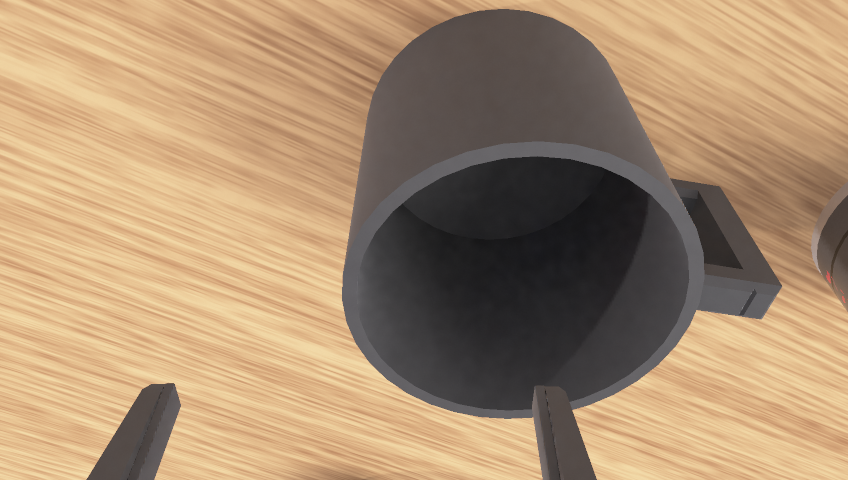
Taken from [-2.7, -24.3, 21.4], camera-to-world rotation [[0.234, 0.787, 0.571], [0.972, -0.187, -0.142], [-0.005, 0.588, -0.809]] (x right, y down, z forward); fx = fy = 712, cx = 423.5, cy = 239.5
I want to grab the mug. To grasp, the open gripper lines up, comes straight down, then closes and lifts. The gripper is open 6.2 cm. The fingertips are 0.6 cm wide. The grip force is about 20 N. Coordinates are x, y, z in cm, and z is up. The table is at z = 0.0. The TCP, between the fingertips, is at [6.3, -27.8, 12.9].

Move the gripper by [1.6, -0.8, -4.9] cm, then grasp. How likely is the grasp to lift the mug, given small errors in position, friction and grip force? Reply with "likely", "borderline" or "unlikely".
borderline
